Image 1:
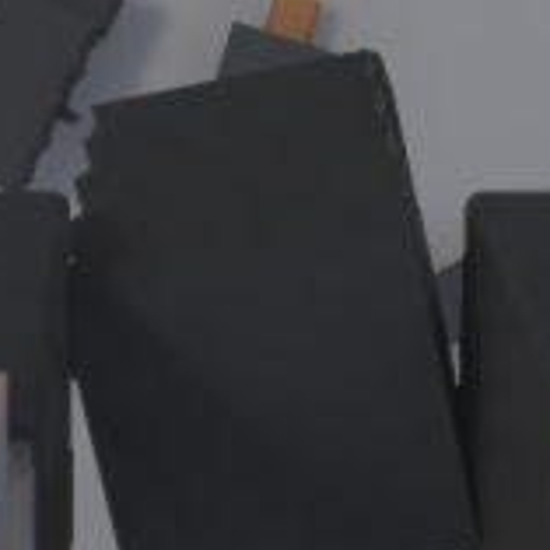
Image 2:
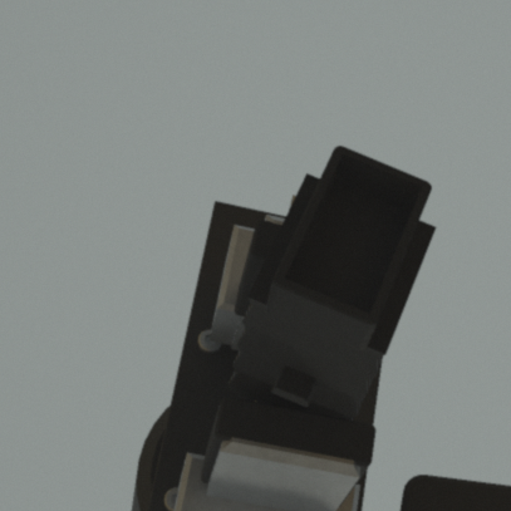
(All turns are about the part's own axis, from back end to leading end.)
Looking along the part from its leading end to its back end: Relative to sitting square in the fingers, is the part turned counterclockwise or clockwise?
Clockwise

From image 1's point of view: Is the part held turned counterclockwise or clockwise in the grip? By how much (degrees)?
12.9° counterclockwise

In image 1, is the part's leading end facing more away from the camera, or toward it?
Away
